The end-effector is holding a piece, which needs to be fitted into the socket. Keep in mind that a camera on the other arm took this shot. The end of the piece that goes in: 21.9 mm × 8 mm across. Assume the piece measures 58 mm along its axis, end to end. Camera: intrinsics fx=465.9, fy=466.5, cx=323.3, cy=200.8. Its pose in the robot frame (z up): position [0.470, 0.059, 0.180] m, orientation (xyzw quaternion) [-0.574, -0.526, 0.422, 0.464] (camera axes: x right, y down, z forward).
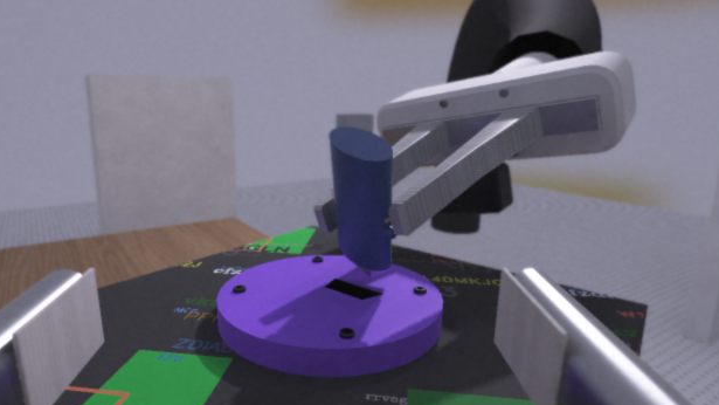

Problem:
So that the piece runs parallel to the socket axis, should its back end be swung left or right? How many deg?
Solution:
3° right
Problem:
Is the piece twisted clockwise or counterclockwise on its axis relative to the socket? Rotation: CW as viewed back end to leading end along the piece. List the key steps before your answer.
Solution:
Across its leading end, its midline runs from [357, 267] to [371, 257]
Matched to the socket, that would run from [358, 267] to [369, 256]
So it's rolled about 11° clockwise
=> Clockwise
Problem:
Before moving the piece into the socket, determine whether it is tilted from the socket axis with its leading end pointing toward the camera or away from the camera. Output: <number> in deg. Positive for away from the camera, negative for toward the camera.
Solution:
27
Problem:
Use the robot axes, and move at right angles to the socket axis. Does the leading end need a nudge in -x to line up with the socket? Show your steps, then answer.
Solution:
Move right ≈ -5.2 mm, along [0.17, 0.99, 0.00]
Move away from the camera ≈ -12.4 mm, along [-0.99, 0.17, 0.00]
x: -5.2 × 0.17 + -12.4 × -0.99 = 11.4 mm
=> No
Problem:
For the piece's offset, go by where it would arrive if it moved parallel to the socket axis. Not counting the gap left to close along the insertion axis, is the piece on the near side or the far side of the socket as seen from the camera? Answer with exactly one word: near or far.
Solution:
far
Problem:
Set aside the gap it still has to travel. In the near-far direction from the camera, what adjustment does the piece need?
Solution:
Move it nearer the camera.
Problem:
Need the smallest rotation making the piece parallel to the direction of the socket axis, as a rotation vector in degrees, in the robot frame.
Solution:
[-7, -26, 0]
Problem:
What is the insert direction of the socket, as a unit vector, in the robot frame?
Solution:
[0.00, 0.00, -1.00]
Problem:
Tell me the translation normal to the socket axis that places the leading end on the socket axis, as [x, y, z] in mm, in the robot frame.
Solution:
[11.3, -7.2, 0.0]
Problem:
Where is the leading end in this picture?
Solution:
[364, 262]
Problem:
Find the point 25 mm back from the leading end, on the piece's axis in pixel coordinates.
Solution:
[362, 217]
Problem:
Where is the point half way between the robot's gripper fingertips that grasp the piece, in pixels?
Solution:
[355, 221]
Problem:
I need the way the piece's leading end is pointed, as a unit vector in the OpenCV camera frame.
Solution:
[0.08, 0.77, 0.63]
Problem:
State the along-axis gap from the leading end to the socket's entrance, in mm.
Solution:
6.9
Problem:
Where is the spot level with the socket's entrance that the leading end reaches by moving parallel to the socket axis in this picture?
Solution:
[363, 278]
